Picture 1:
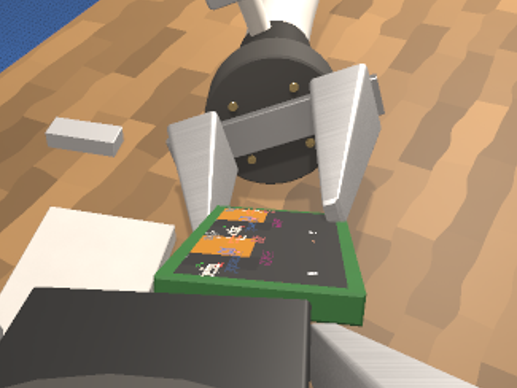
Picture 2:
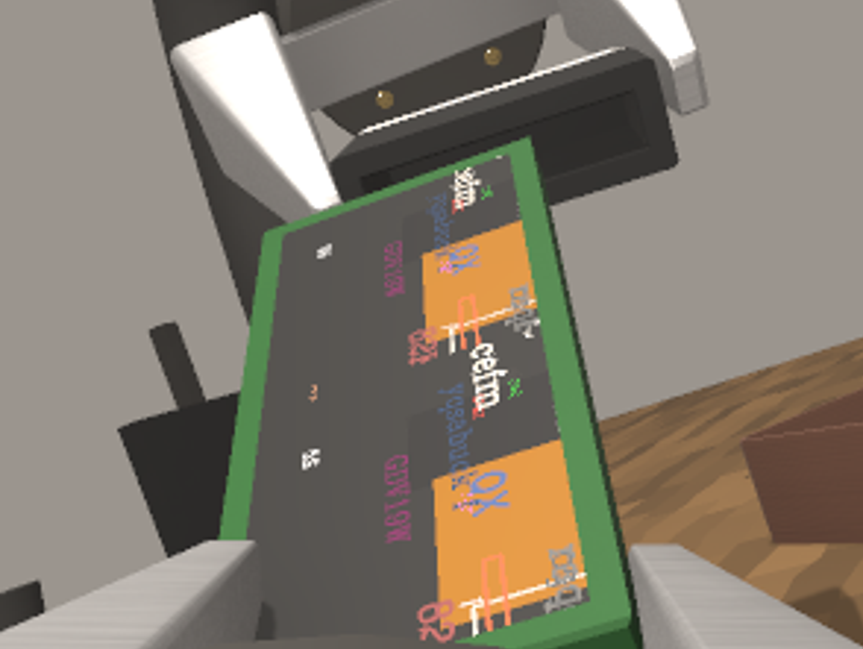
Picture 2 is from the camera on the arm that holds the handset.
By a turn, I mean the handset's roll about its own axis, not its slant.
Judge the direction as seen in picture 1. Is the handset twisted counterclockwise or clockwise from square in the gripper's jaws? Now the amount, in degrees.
clockwise, 19.6°
